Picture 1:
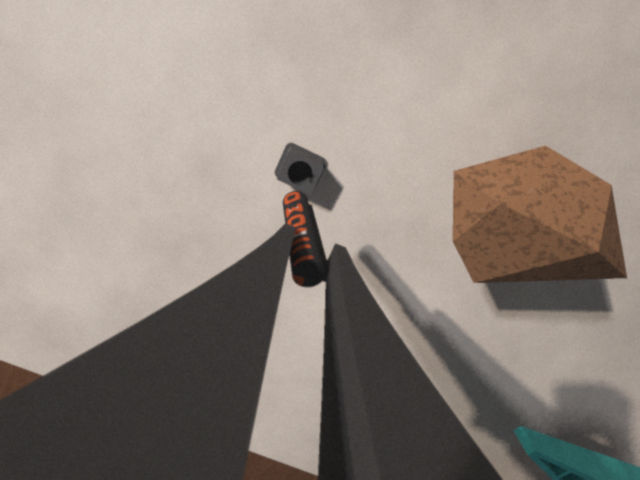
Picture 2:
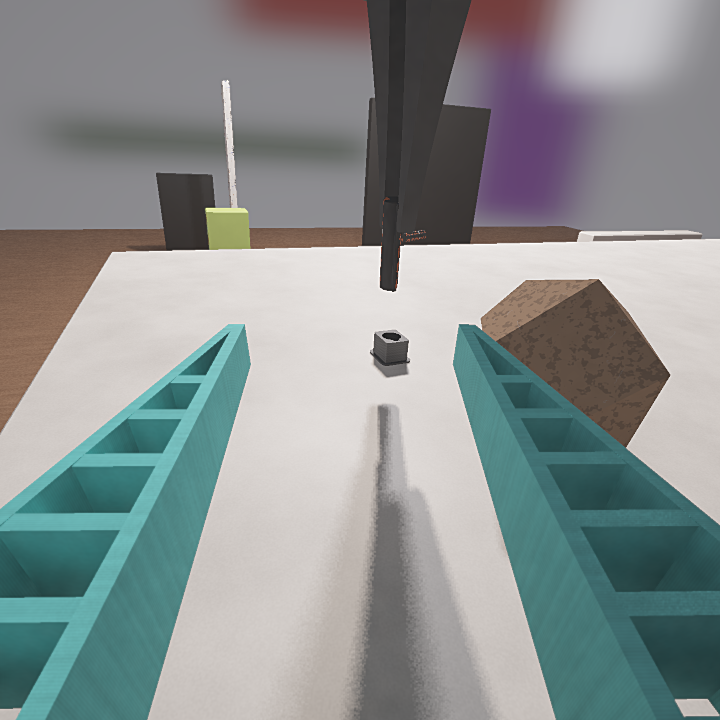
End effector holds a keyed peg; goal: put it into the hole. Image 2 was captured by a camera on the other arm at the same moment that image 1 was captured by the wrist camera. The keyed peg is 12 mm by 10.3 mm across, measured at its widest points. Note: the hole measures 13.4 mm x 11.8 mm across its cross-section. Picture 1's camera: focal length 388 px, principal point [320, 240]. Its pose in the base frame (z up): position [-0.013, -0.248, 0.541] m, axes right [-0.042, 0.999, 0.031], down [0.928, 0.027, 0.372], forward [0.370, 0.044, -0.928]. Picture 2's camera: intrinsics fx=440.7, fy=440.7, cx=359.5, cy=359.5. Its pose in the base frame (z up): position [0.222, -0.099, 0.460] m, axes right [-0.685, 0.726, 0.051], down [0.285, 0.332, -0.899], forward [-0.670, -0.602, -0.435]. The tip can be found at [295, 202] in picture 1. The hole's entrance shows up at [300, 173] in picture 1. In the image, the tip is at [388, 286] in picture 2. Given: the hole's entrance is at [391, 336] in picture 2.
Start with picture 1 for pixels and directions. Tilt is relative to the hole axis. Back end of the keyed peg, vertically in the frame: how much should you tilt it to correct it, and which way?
10°, up
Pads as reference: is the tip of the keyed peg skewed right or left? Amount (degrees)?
left, 13°
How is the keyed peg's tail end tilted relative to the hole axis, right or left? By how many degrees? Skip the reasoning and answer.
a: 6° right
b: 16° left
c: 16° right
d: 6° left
a
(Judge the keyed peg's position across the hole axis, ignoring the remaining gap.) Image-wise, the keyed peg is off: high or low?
Low
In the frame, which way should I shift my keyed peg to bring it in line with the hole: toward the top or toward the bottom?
top
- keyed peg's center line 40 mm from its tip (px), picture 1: [305, 257]
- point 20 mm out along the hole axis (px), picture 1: [299, 183]
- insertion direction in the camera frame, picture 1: [-0.03, -0.37, 0.93]
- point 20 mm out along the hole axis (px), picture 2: [394, 304]
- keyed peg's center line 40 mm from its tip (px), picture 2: [392, 217]
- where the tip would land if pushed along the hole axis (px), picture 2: [384, 337]
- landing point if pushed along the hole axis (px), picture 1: [297, 183]
